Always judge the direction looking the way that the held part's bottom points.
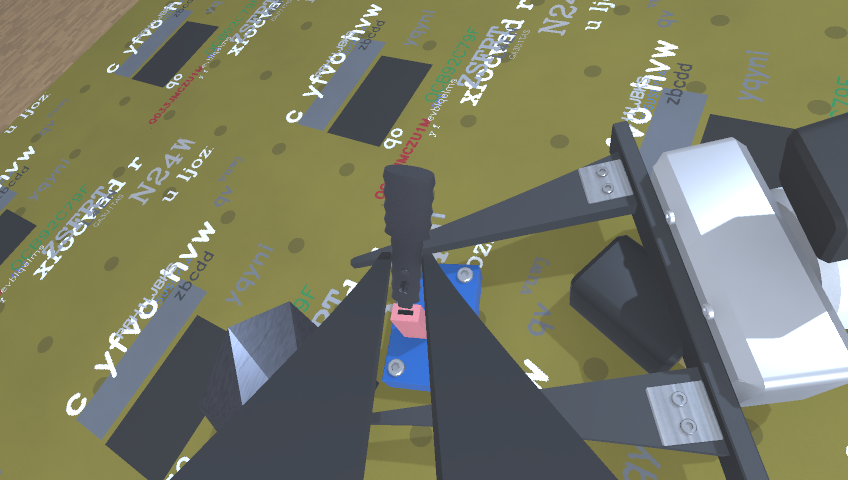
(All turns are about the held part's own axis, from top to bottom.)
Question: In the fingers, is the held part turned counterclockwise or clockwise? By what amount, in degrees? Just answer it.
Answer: Clockwise, 9.7°
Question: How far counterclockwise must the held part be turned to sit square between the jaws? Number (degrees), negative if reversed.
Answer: 9.7
